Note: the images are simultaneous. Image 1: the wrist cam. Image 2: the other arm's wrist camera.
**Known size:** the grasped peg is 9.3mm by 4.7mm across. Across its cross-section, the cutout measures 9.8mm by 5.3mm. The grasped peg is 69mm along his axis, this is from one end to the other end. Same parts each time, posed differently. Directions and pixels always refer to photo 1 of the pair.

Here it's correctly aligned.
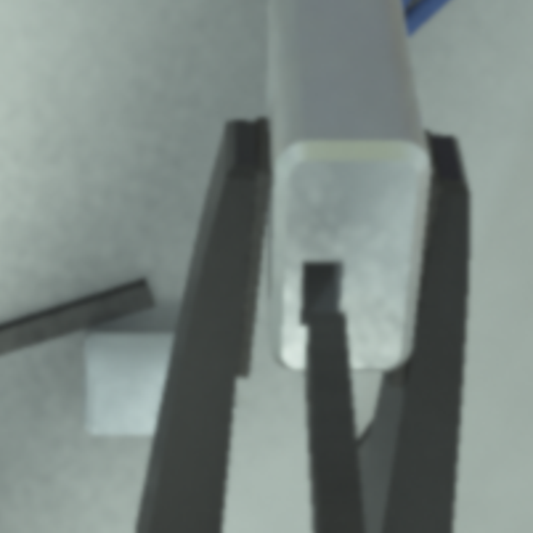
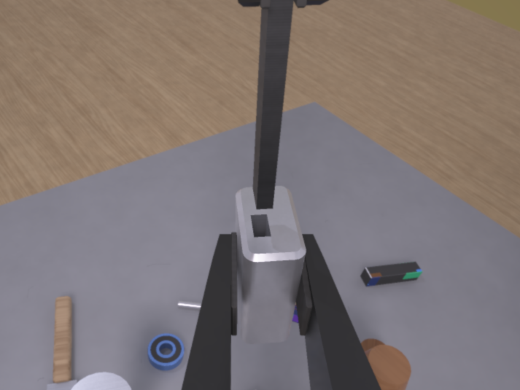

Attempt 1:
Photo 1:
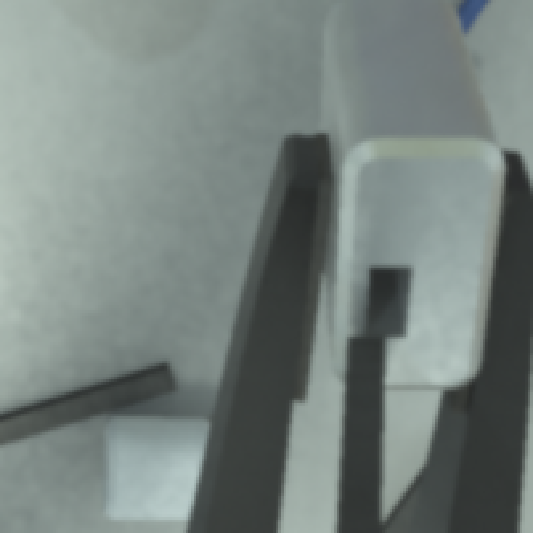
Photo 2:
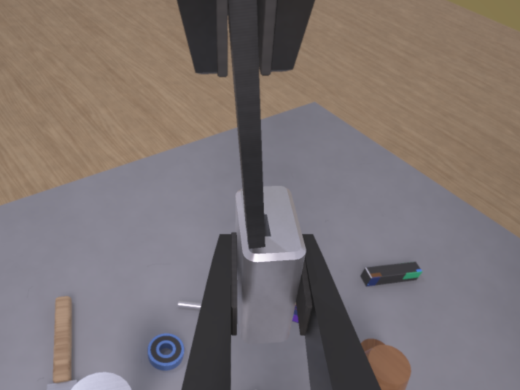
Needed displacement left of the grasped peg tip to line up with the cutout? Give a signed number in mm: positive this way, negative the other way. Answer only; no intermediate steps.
-4.0

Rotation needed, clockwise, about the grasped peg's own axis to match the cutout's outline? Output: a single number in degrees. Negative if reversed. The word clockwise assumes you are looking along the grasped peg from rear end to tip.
0

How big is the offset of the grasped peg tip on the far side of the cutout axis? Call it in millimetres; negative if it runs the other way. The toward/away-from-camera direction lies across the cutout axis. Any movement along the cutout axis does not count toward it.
7.0

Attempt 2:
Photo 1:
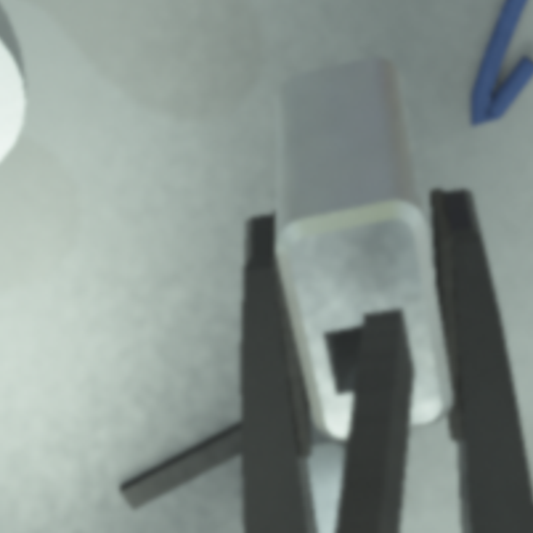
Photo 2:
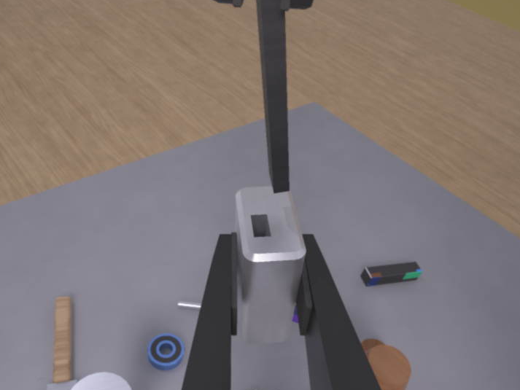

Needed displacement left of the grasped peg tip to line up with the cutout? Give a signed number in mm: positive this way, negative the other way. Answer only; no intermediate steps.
5.4

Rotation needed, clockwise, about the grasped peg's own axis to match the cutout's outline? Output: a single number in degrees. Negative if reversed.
1

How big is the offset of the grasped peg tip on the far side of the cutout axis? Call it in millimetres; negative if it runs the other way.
-8.3

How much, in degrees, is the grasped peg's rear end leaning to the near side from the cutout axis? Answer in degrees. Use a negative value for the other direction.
-4

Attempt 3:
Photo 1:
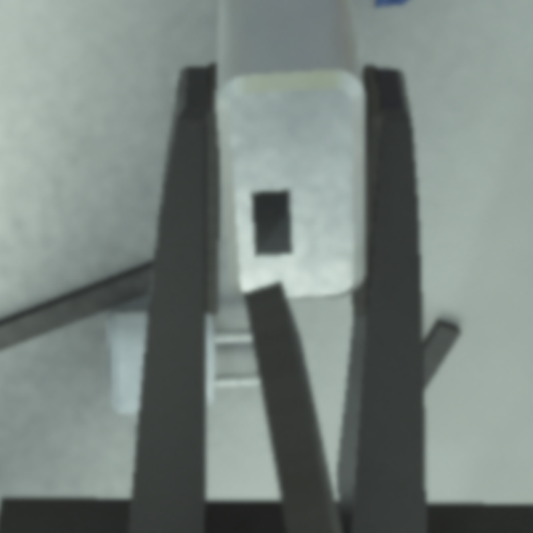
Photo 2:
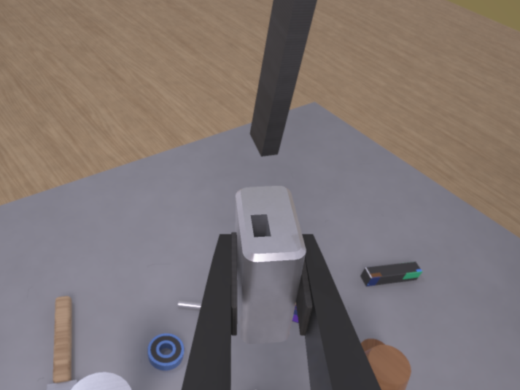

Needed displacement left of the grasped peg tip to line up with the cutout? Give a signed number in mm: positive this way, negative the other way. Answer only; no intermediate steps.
-0.3

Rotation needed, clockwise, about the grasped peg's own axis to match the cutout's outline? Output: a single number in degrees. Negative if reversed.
13

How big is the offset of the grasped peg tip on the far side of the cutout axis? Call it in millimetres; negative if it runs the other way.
-3.4

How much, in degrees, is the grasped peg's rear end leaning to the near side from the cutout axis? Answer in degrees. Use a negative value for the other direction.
-5
